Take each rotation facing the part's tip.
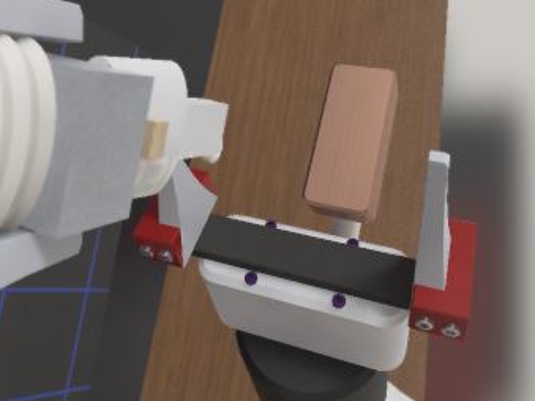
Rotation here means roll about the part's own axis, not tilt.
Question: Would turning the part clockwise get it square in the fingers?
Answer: yes
